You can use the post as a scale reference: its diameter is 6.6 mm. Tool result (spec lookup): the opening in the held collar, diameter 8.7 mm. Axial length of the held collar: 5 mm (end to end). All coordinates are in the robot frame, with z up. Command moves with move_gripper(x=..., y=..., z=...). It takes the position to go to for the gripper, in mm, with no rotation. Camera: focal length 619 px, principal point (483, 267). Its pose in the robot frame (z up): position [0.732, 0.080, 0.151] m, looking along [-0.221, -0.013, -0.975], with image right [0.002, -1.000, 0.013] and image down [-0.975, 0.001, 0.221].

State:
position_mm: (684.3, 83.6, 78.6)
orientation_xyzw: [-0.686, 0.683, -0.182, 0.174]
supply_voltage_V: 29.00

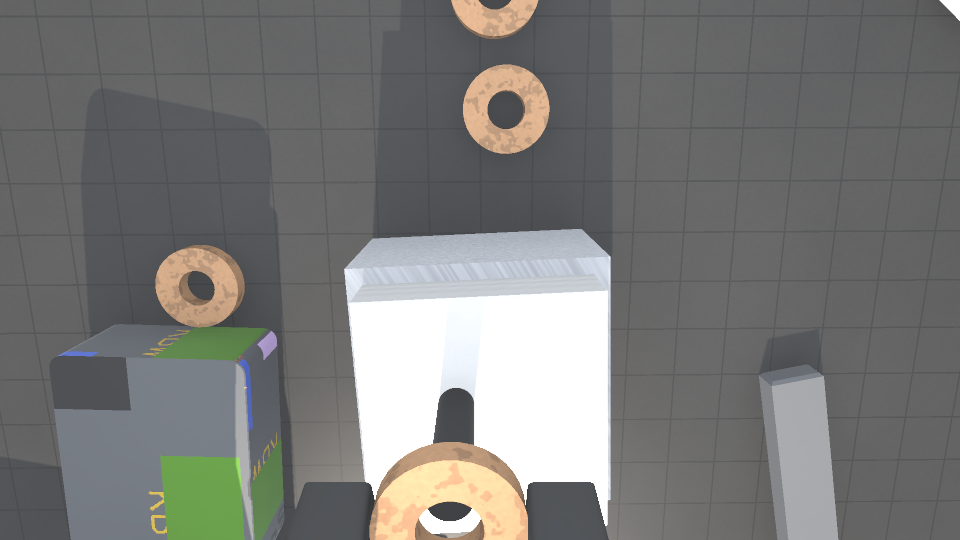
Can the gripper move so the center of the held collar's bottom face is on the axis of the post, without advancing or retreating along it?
move_gripper(x=684.4, y=83.7, z=78.6)
